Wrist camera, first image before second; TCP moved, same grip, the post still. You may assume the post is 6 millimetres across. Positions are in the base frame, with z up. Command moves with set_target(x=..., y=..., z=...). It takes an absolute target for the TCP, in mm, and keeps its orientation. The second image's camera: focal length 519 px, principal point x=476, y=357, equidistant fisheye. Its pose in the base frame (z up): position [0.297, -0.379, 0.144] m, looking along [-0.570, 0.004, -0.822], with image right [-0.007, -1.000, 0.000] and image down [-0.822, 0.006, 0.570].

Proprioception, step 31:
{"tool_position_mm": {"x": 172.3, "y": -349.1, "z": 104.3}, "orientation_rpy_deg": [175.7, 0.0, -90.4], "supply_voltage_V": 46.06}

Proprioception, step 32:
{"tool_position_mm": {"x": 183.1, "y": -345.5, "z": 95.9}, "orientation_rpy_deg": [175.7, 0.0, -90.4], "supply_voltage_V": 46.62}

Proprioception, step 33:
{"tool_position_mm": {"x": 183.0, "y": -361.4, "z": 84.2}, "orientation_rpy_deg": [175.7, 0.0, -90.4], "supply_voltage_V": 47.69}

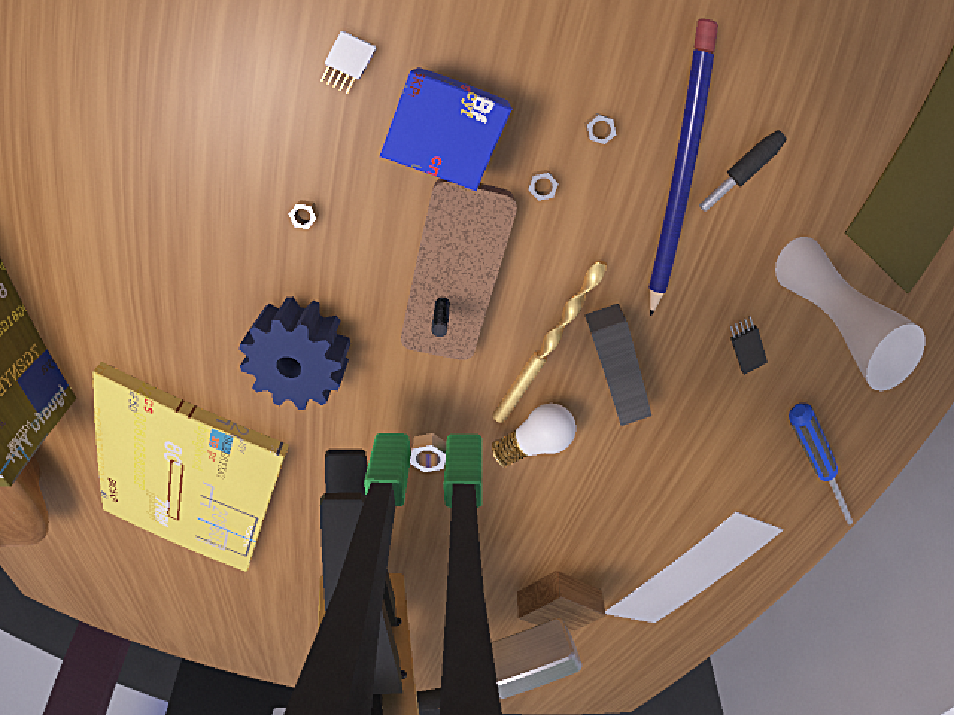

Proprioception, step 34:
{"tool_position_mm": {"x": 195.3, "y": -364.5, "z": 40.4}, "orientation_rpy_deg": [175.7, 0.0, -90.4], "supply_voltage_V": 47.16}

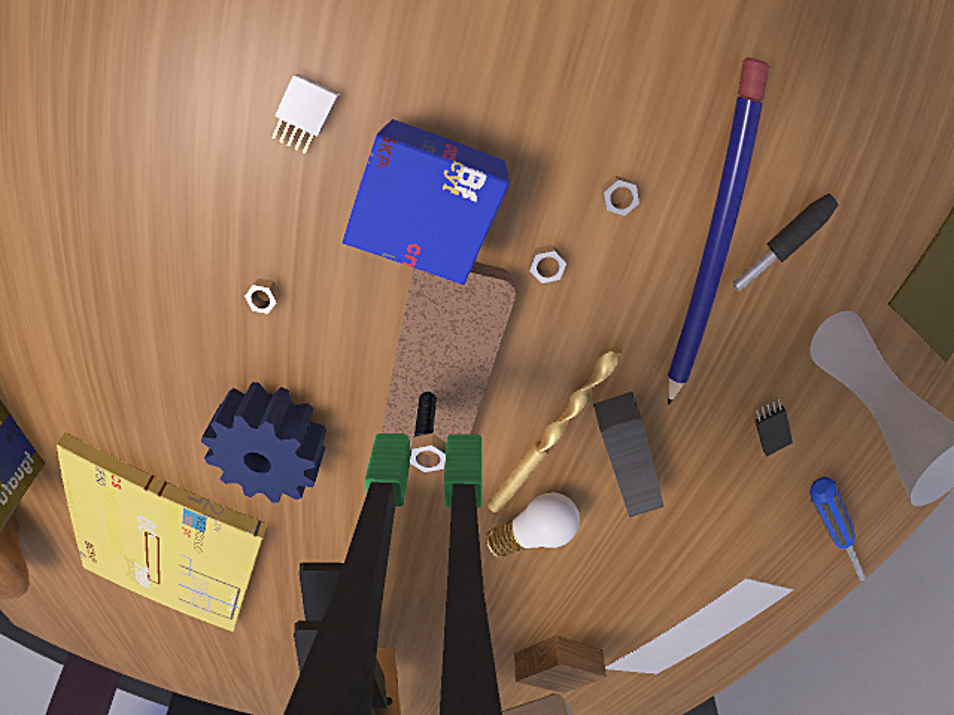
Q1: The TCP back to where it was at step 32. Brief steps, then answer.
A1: Now at {"x": 195.3, "y": -364.5, "z": 40.4}
Move by {"x": -12.2, "y": 19.0, "z": 55.5}
x: 195.3 - 12.2 = 183.1
y: -364.5 + 19.0 = -345.5
z: 40.4 + 55.5 = 95.9
=> set_target(x=183.1, y=-345.5, z=95.9)
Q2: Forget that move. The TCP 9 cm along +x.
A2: set_target(x=285.3, y=-364.5, z=40.4)
